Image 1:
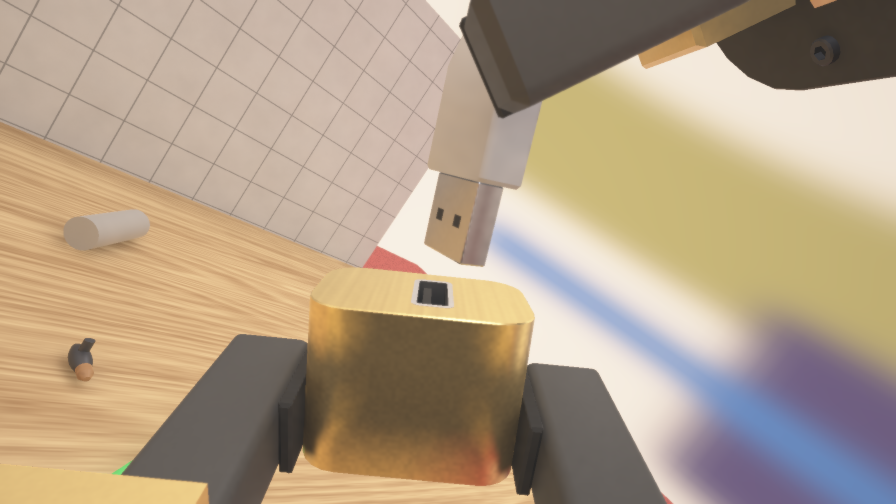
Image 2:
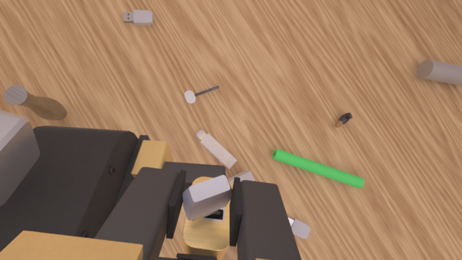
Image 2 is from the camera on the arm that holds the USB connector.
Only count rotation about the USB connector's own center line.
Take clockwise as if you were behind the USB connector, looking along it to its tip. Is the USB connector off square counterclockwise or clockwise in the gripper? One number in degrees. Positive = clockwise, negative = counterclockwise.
-28
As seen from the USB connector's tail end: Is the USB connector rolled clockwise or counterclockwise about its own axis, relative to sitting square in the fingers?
counterclockwise
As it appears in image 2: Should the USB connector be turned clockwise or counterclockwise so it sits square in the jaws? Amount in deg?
28 degrees clockwise
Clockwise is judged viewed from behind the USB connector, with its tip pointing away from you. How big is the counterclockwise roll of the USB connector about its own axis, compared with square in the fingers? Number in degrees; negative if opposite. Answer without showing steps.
28
